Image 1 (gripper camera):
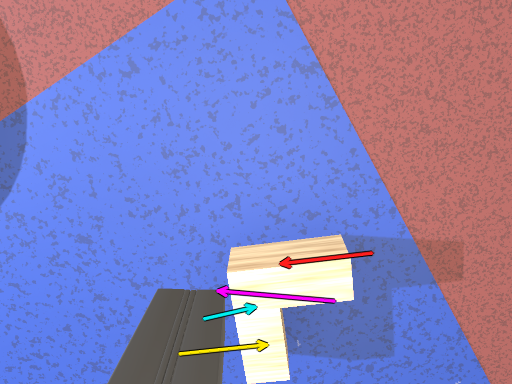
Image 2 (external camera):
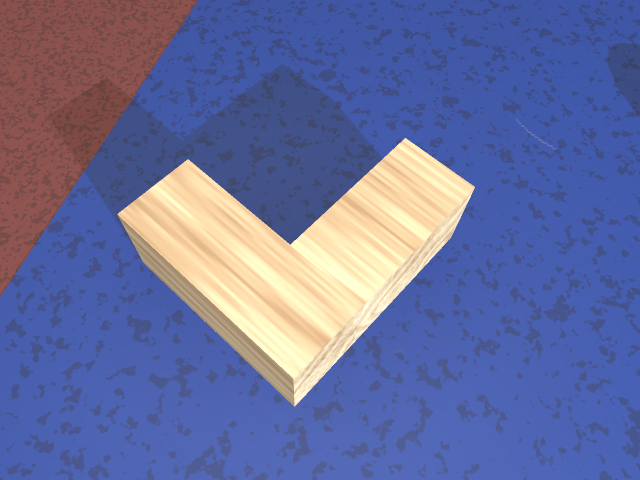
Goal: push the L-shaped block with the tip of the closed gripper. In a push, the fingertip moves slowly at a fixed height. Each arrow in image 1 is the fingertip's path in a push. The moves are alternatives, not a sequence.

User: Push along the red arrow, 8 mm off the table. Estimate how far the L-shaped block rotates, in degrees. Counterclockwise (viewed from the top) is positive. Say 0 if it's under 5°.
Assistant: 23

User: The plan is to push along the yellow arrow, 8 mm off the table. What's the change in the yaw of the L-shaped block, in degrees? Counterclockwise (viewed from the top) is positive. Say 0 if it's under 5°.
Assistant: 23
